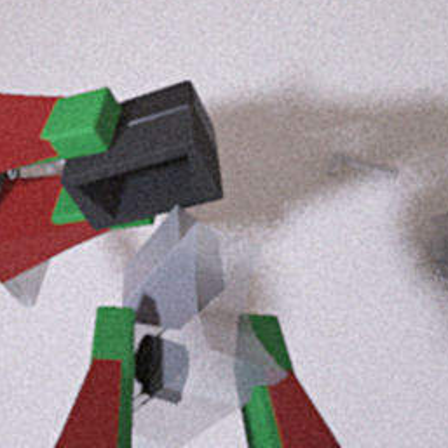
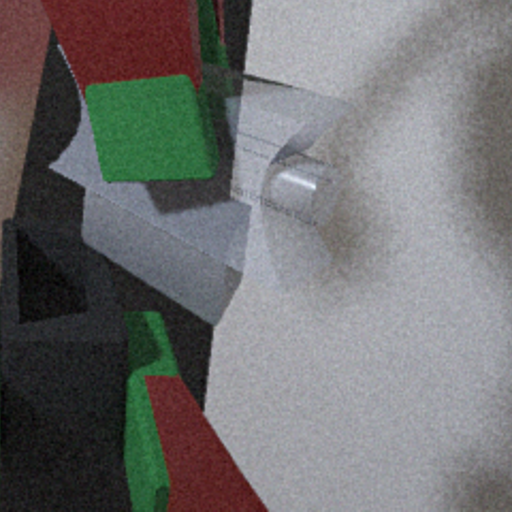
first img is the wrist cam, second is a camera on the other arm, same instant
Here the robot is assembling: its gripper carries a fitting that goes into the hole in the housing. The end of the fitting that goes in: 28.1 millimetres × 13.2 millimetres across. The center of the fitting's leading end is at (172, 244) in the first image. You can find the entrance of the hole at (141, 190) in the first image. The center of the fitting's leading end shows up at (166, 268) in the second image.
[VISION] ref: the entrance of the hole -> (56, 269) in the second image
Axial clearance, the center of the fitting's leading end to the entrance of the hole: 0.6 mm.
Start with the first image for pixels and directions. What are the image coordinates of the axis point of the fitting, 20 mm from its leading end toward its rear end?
(176, 327)
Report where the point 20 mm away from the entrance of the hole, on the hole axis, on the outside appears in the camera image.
(137, 268)
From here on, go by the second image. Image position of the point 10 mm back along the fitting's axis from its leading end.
(172, 215)
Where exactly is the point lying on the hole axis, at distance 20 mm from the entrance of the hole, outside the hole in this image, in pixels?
(58, 161)
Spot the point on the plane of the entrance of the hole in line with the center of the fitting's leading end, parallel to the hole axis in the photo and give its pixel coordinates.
(166, 271)
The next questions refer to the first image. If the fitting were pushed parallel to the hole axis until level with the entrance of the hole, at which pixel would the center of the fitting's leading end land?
(172, 242)
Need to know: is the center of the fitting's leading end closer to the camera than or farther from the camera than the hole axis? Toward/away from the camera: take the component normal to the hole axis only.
farther
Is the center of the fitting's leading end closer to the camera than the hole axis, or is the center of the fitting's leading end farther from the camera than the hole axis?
farther
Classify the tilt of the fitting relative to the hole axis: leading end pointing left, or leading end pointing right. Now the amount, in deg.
1 degree left
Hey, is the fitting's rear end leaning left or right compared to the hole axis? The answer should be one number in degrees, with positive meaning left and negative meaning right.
-1
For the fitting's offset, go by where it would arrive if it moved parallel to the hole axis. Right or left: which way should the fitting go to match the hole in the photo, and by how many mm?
Left, 8 mm
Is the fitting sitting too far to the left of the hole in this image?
No
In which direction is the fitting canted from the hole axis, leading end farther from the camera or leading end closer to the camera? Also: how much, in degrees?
2 degrees closer
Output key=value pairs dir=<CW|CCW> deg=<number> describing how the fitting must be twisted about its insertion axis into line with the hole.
dir=CW deg=39
